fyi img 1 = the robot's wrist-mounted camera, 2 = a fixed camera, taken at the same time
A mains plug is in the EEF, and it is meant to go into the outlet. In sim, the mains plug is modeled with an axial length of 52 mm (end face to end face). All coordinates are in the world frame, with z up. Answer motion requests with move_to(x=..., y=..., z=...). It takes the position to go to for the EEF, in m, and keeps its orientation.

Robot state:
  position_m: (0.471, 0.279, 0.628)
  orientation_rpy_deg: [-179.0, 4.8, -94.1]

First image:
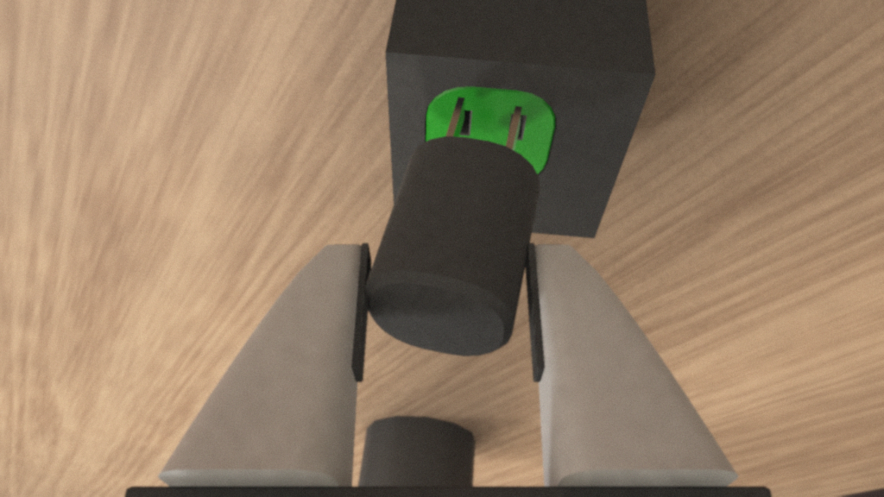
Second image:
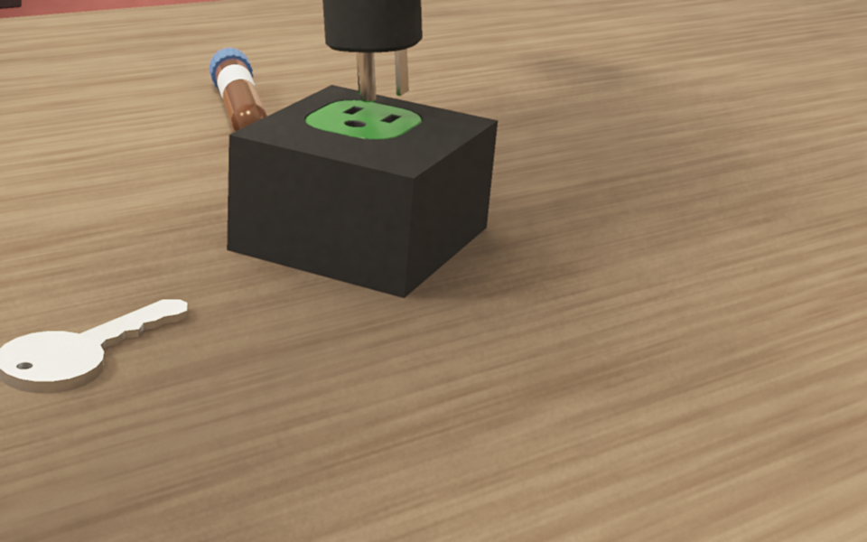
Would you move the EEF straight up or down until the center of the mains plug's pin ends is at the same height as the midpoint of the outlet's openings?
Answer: move_to(x=0.471, y=0.279, z=0.623)
